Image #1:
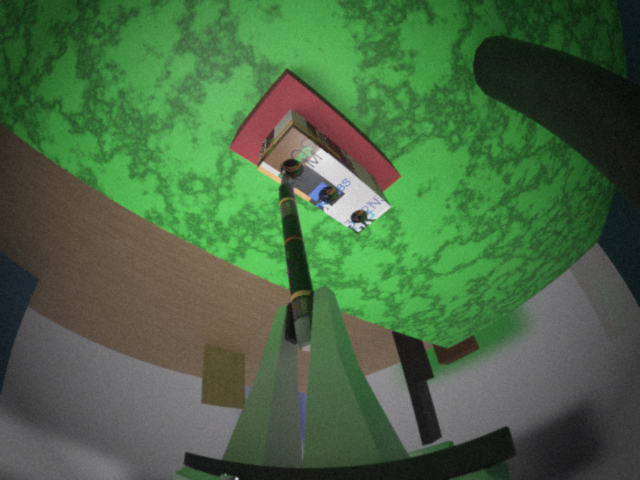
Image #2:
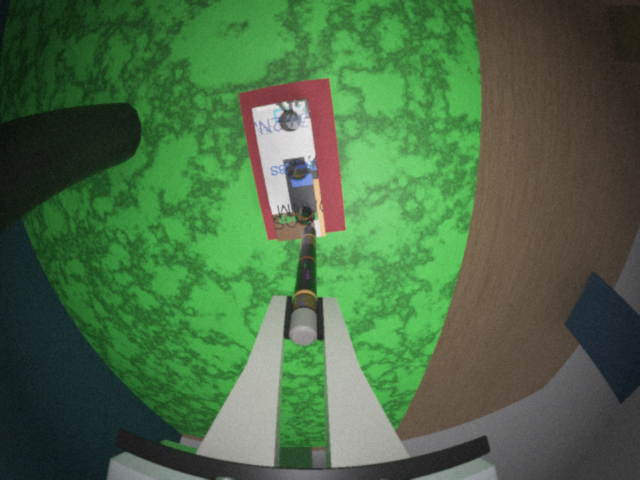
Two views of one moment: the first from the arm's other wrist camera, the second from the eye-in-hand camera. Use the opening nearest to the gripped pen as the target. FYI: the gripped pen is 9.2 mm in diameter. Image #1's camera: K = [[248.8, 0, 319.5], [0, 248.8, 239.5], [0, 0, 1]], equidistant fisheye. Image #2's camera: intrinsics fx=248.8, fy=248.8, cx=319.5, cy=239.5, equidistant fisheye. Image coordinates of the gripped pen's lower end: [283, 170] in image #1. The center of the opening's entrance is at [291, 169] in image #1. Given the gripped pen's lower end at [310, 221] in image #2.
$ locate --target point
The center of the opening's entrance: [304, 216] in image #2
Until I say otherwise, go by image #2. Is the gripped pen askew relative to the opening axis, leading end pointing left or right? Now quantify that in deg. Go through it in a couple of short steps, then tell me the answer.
Leading end at [310, 221]
50 mm back along its center line: [307, 252]
If it were straight, that would be at [309, 257]
The difference has a component of 1.6 px left
At about 1.86 px/mm, that's 1.6 / 1.86 = 0.9 mm
Its rear end leans asin(0.9 / 50) = 1° that way, so its leading end points right
Answer: right, 1 degree
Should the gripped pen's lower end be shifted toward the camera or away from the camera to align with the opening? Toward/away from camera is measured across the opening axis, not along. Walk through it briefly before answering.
Image #2: leading end at [310, 221], opening at [304, 216]
Image #1: leading end at [283, 170], opening at [291, 169]
Let g be the gap along the axis, d the offset away from image #2's camera, and s the offset to the right in image #2
s ≈ 4.1 mm
In image #2 it looks 3.3 mm out along the axis: 0.38 g + 0.93 d - 0.03 s = 3.3
In image #1 it looks 0.4 mm out along the axis: 0.48 g - 0.71 d + 0.52 s = 0.4
Solving: g = 1.1 mm, d = 3.2 mm
Answer: toward
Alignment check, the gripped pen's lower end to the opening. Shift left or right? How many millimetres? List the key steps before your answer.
Leading end at [310, 221], opening at [304, 216]
Gap along the axis ≈ 1.1 mm
Pushed straight in, it lands at [310, 220]
Its miss has a component of 5.7 px right
Scale that way ≈ 1.39 px/mm
Offset = 5.7 / 1.39 = 4.1 mm
Answer: left, 4.1 mm
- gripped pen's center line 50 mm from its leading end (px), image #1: [290, 223]
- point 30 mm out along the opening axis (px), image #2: [303, 234]
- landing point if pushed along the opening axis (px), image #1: [283, 169]
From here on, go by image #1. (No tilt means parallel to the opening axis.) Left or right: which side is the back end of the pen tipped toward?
Right
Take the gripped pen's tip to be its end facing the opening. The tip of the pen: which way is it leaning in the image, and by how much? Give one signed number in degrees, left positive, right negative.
3°
